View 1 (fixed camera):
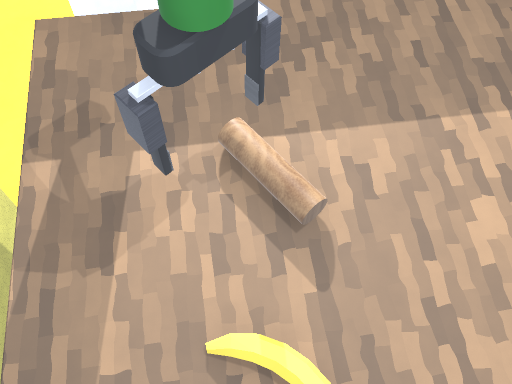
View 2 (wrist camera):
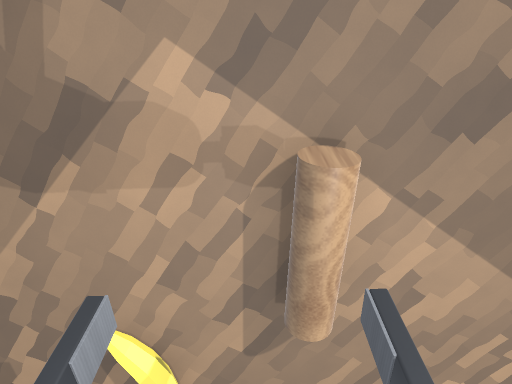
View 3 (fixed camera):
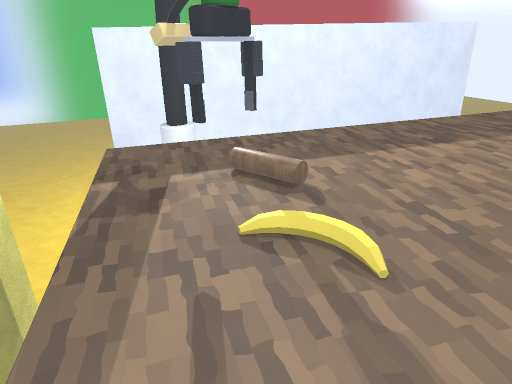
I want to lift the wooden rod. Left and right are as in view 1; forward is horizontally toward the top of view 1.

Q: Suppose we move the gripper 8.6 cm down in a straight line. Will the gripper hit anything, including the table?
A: Yes
